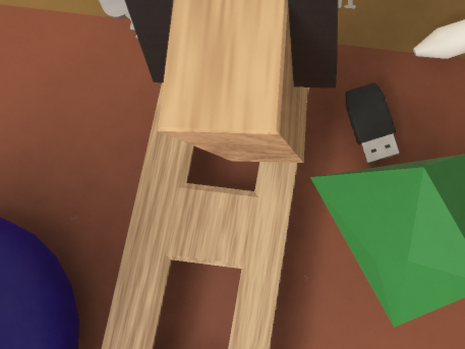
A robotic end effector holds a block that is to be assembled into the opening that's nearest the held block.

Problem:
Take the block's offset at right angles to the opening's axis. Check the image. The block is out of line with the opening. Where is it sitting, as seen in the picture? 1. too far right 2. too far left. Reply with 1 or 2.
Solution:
1
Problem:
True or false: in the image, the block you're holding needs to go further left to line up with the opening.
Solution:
True
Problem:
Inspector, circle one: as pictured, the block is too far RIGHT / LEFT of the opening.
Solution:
Right
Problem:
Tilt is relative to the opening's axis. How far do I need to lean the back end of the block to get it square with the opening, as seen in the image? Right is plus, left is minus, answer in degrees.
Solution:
-1.7°
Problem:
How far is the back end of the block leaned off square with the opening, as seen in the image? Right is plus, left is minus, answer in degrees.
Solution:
1.7°
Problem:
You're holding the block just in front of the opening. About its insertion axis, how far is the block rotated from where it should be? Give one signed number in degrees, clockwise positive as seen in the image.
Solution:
-5.5°
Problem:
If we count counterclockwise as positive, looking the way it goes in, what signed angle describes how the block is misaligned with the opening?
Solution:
5.5°
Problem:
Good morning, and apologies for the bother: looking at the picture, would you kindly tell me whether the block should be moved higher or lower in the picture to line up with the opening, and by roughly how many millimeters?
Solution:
Lower, by 8 mm
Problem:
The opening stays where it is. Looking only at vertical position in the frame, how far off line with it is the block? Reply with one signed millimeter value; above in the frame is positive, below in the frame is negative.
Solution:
+8 mm
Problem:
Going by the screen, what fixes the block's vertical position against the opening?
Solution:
Bring it lower
